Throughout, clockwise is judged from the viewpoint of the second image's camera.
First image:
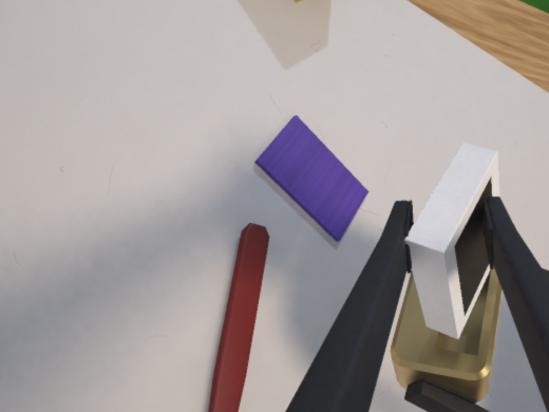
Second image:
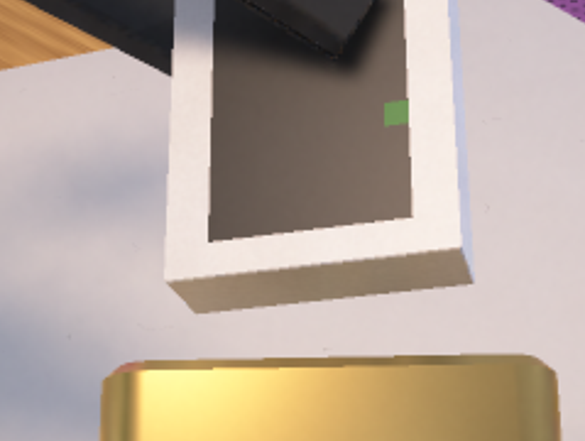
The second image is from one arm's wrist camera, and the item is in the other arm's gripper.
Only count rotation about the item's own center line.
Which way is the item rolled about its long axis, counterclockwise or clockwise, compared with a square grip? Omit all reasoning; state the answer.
counterclockwise
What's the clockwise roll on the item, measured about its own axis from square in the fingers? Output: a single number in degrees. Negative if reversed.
-27.0
